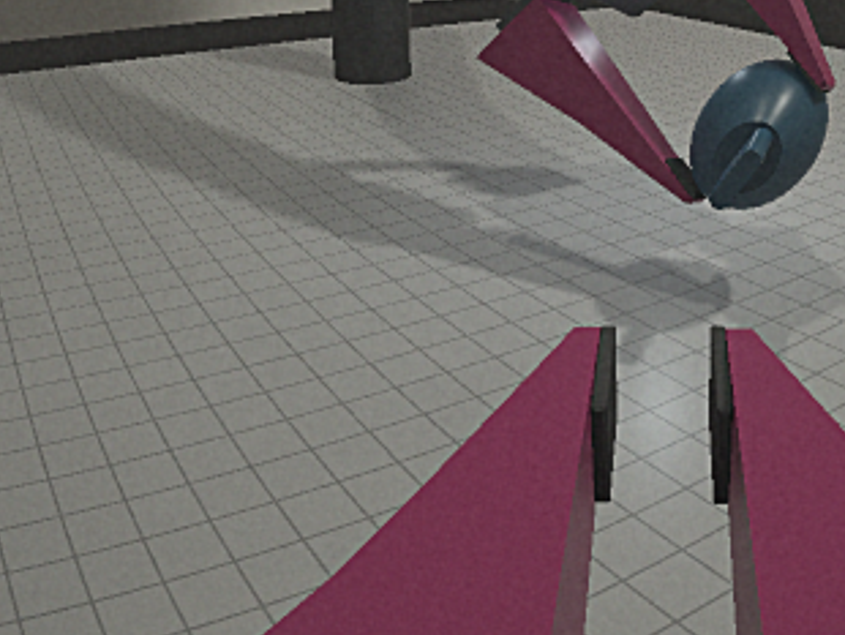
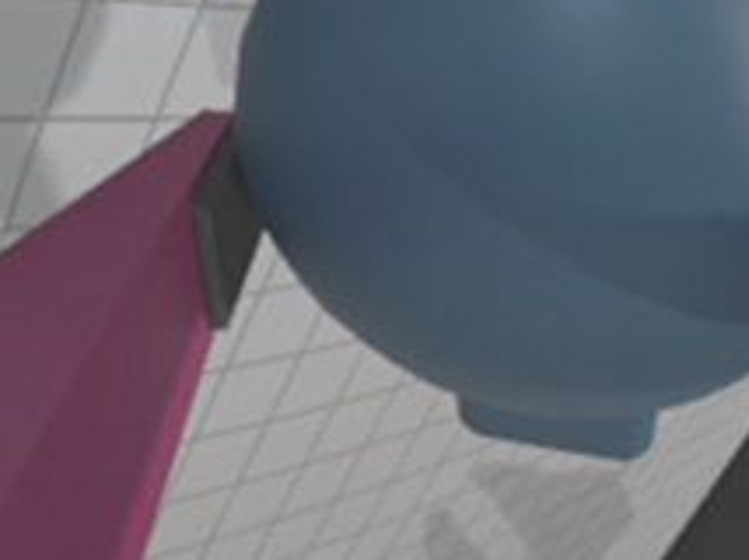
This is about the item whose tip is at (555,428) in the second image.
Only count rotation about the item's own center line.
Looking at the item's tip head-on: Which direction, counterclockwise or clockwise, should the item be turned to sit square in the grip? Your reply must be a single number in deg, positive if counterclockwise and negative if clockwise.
-11
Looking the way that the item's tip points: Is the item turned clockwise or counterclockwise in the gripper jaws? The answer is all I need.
Clockwise
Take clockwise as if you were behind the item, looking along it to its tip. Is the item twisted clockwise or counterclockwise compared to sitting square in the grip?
Clockwise
